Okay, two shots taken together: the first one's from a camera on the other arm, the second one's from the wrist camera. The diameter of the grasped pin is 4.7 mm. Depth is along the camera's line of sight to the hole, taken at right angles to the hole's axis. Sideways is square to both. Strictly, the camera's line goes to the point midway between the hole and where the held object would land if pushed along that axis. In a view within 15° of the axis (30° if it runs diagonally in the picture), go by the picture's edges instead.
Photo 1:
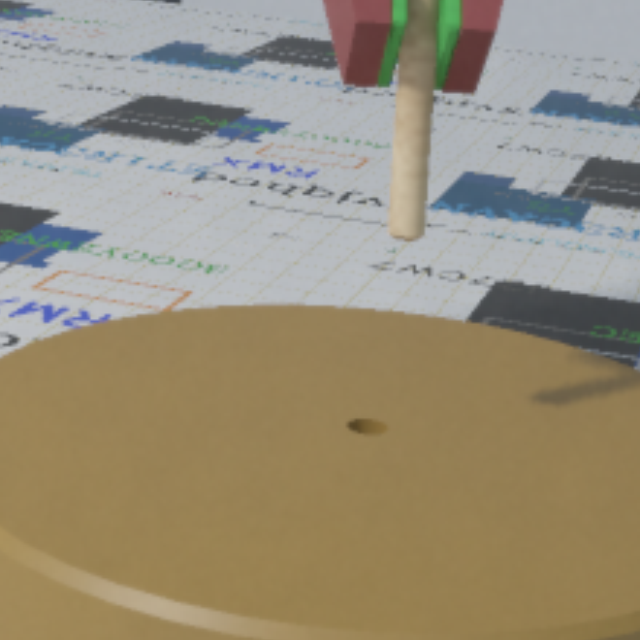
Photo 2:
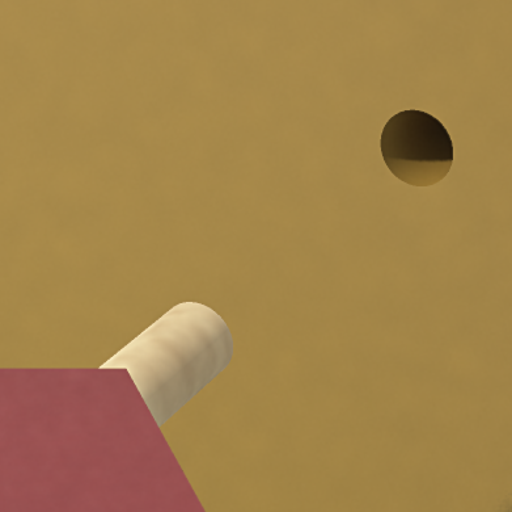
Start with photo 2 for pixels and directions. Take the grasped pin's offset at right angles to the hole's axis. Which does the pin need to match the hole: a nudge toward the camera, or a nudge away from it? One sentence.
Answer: It needs a nudge toward the camera.

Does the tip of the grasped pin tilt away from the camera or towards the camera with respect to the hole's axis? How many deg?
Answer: 4° away
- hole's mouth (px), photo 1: (367, 426)
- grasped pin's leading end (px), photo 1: (405, 238)
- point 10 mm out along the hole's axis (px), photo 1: (374, 354)
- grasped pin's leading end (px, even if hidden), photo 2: (203, 334)
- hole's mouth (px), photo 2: (416, 148)
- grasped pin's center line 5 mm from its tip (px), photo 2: (161, 370)
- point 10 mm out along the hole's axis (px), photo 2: (341, 199)
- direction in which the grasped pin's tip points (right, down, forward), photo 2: [0.57, -0.45, 0.68]
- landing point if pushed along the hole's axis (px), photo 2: (412, 186)
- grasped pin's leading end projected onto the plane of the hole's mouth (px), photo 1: (388, 427)

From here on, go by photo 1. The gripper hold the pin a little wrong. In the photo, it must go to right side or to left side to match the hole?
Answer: Left side

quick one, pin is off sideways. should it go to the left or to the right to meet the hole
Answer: to the left

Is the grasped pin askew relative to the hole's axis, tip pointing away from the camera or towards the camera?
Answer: towards
